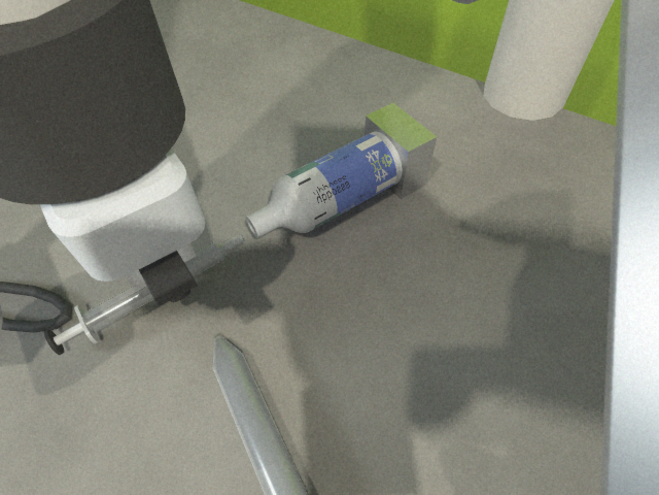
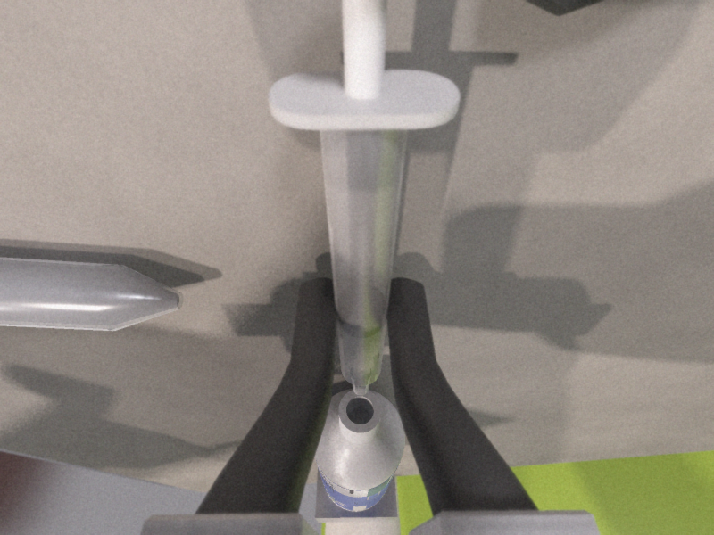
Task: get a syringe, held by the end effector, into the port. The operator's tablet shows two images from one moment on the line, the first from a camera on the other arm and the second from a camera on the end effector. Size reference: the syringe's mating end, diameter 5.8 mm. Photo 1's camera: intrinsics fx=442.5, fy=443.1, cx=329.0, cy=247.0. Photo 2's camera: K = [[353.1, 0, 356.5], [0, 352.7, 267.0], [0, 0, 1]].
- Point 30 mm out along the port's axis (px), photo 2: (363, 366)
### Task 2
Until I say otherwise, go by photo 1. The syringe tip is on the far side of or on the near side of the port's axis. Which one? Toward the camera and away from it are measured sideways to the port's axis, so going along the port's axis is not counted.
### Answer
Far side
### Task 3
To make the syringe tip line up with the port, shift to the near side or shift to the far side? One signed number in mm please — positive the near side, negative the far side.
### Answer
3.5
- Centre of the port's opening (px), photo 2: (360, 409)
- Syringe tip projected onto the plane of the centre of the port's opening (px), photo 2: (360, 395)
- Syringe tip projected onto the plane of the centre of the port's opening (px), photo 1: (252, 232)
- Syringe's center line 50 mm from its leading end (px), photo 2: (361, 281)
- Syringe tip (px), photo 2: (360, 387)
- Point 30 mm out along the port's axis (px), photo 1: (199, 254)
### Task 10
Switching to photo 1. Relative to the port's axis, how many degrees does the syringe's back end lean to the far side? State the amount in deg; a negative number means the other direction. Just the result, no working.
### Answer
0
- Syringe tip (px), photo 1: (242, 237)
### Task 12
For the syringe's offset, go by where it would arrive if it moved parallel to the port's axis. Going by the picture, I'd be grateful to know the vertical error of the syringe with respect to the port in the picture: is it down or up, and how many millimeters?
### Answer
Down, 2.6 mm
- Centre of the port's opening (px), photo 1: (251, 227)
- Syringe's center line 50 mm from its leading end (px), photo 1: (154, 286)
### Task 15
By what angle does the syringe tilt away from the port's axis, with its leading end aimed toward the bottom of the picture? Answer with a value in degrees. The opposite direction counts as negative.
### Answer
-1
